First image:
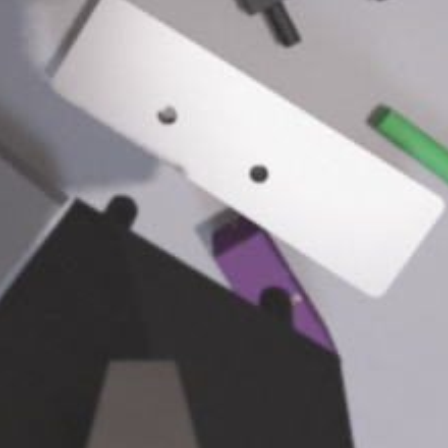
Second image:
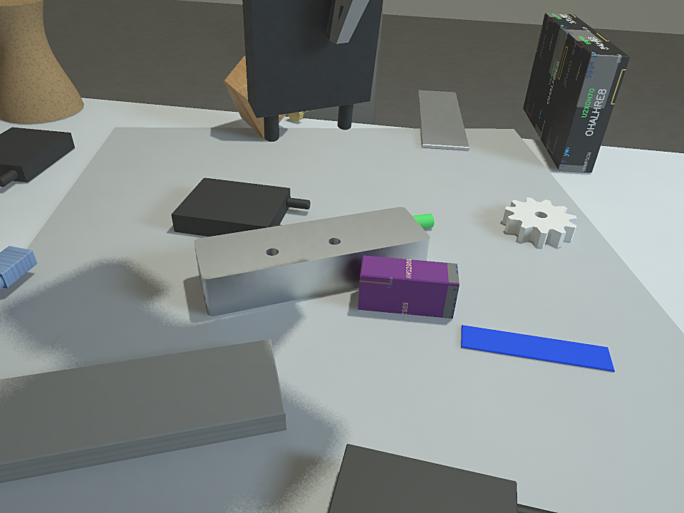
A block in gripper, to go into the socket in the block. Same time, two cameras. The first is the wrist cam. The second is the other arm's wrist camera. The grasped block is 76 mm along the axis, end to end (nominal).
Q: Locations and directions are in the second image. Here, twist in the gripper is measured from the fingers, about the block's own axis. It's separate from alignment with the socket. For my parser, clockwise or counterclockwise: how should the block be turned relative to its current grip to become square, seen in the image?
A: counterclockwise
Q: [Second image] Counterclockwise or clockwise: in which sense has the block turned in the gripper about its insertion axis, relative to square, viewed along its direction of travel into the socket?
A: Clockwise
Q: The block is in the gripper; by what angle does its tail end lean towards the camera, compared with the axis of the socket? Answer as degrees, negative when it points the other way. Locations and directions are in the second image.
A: +12
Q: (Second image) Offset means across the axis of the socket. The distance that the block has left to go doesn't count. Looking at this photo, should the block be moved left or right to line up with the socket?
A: It should be moved left.
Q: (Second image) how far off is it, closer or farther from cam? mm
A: closer, 8 mm
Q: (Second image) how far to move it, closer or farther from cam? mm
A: farther, 8 mm
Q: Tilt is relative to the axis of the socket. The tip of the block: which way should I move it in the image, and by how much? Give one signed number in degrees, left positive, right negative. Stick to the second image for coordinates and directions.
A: -2°
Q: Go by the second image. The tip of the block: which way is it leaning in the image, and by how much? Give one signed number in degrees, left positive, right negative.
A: 2°
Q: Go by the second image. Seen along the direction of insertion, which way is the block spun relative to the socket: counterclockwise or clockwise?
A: It's spun counterclockwise.
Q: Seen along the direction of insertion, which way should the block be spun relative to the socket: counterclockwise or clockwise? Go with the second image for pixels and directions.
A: It should be spun clockwise.
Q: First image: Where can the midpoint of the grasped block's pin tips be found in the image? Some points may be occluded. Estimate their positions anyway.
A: (198, 252)
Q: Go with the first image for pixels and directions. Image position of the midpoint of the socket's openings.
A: (212, 144)
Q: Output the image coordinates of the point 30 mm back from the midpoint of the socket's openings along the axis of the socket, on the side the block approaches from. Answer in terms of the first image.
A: (215, 167)
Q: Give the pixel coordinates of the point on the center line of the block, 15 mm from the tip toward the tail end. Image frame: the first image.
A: (187, 300)
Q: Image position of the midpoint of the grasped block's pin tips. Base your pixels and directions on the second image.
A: (308, 132)
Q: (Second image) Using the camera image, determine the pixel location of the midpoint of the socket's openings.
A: (303, 246)
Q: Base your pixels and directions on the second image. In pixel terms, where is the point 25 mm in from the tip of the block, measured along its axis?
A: (310, 80)
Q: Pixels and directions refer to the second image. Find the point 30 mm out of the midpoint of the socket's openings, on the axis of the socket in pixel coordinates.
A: (303, 196)
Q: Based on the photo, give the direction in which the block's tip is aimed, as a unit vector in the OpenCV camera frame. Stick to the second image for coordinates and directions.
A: [-0.08, 0.68, 0.73]
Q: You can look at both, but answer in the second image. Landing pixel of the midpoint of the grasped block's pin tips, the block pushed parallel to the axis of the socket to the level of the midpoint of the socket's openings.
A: (309, 255)
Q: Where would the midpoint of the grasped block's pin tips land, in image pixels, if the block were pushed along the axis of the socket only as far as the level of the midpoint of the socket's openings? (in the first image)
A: (198, 168)
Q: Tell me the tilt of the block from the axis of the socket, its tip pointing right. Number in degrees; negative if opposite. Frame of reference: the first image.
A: +7
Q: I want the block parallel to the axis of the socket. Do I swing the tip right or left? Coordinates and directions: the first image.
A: left
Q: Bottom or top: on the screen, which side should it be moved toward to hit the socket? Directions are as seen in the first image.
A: top
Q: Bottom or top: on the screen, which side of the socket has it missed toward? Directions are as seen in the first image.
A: bottom
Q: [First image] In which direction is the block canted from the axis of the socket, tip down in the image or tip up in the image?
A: up
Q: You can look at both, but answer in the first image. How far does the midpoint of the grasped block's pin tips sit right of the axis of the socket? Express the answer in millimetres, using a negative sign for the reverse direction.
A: -4
